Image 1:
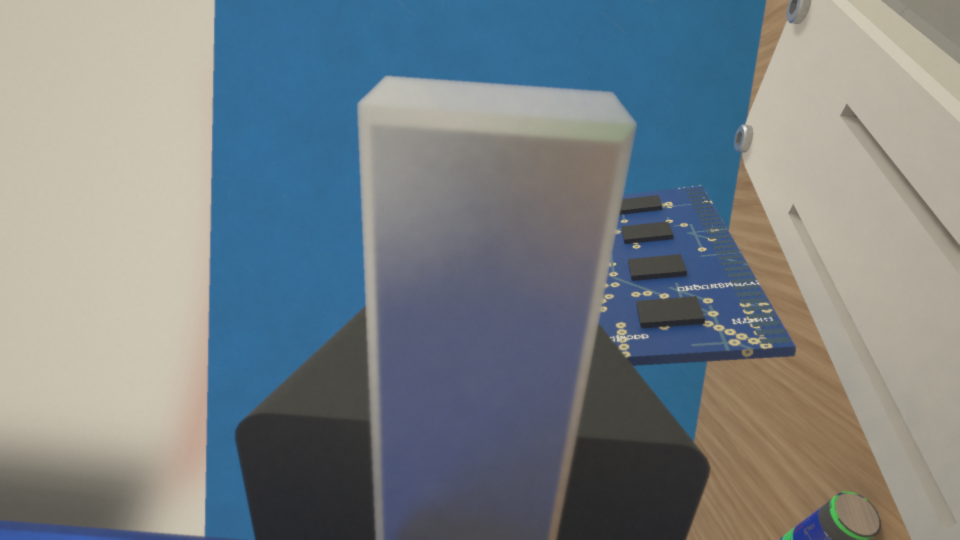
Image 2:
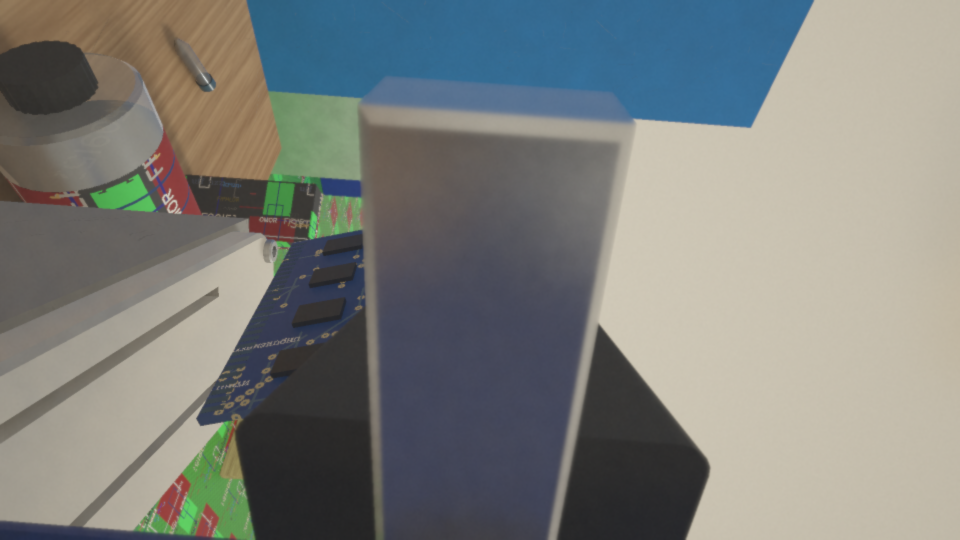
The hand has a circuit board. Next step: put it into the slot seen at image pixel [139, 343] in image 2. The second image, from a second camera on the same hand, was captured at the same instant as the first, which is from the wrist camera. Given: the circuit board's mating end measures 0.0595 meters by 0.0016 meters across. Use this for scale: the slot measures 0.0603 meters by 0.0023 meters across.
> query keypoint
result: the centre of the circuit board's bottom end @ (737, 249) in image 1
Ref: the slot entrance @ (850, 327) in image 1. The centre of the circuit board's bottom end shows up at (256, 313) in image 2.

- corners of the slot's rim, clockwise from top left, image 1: (793, 204), (955, 520), (943, 528), (788, 214)
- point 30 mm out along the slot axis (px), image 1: (653, 307)
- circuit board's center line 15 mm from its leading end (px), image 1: (648, 257)
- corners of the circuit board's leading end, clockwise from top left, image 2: (290, 244), (293, 250), (201, 422), (197, 414)
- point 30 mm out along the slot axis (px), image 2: (321, 355)
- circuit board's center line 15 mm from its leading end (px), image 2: (331, 299)
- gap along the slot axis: 13.0 mm
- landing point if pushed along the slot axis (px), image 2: (188, 308)
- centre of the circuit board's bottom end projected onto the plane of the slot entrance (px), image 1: (812, 256)

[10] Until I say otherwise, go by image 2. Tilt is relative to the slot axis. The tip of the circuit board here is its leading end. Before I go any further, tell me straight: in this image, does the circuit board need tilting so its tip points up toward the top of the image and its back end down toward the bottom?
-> Yes

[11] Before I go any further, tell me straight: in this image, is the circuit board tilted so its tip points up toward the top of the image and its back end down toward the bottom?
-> No

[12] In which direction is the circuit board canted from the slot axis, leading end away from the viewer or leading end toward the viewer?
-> away

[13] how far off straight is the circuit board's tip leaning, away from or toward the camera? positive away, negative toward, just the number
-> +6°

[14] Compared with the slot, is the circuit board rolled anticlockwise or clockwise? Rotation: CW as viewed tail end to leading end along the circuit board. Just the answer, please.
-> anticlockwise

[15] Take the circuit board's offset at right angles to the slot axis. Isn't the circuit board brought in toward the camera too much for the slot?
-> No

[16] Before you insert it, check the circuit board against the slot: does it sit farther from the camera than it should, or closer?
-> Farther

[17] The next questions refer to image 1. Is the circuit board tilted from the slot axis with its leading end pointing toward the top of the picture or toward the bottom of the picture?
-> up
